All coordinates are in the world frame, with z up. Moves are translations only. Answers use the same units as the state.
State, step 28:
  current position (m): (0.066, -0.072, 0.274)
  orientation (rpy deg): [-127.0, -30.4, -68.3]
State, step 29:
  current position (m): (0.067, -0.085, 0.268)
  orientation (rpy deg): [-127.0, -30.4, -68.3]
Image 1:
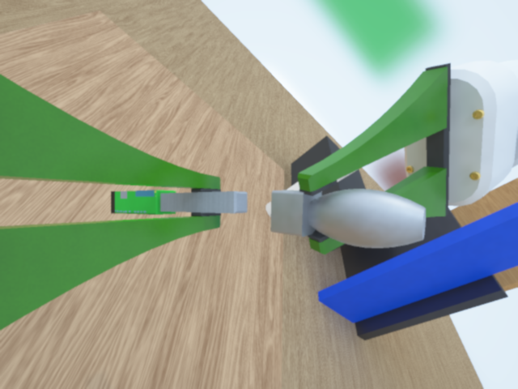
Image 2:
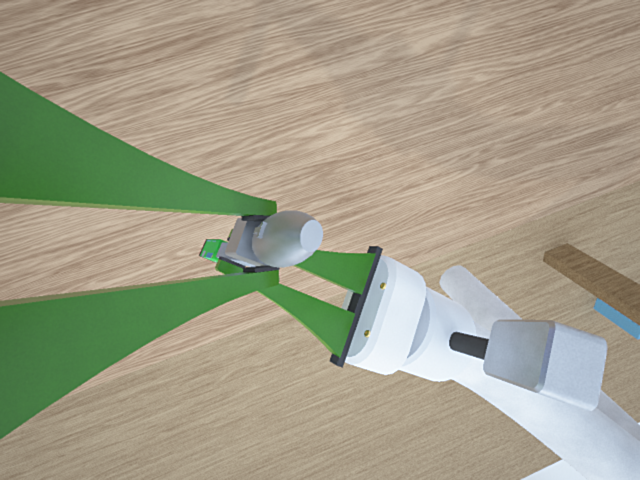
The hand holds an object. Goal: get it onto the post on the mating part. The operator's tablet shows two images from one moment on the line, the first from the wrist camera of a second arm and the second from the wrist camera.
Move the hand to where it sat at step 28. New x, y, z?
(0.066, -0.072, 0.274)
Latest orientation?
[-127.0, -30.4, -68.3]
